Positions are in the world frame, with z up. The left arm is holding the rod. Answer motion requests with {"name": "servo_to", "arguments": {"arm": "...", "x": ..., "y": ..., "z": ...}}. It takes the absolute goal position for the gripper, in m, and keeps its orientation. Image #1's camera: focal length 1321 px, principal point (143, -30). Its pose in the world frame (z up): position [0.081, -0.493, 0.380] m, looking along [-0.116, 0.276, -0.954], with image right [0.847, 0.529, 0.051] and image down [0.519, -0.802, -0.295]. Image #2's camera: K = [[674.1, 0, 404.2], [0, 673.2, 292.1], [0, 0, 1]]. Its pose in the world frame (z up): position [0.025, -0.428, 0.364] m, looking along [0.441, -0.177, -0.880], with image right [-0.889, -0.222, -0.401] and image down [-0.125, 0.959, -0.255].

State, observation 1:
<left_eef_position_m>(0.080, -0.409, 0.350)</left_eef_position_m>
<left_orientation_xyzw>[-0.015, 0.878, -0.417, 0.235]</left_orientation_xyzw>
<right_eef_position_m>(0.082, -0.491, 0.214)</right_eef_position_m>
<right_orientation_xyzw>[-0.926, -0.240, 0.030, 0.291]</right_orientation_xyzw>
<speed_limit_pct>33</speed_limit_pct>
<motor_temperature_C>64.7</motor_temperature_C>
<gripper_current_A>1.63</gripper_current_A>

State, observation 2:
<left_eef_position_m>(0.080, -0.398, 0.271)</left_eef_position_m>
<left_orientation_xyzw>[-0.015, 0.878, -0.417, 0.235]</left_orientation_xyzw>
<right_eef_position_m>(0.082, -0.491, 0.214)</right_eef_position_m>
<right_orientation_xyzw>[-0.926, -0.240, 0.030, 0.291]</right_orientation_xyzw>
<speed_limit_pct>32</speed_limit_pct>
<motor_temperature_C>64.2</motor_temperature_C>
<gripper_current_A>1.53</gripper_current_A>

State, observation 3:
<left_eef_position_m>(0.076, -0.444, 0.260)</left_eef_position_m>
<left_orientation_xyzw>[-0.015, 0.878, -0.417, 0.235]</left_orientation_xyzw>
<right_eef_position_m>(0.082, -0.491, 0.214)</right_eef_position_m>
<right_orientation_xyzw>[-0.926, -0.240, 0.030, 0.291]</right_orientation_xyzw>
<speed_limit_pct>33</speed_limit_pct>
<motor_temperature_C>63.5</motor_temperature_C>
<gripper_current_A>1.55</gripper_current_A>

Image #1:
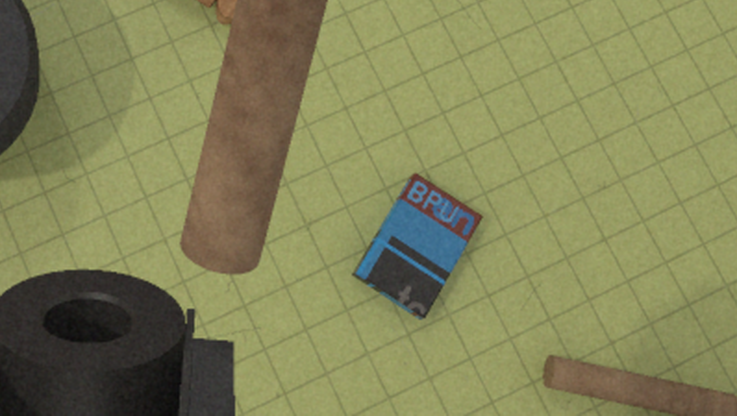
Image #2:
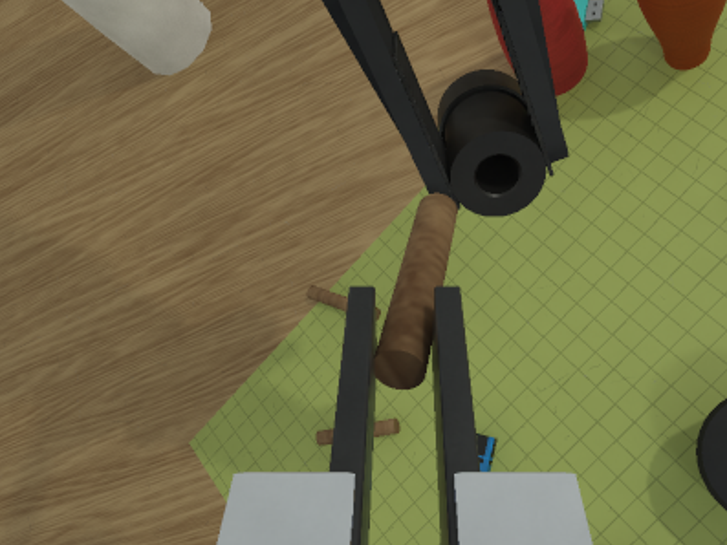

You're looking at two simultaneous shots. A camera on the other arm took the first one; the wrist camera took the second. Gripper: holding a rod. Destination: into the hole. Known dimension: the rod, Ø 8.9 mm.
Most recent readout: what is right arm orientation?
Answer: [-0.926, -0.240, 0.030, 0.291]
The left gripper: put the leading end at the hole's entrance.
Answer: {"name": "servo_to", "arguments": {"arm": "left", "x": 0.067, "y": -0.457, "z": 0.250}}
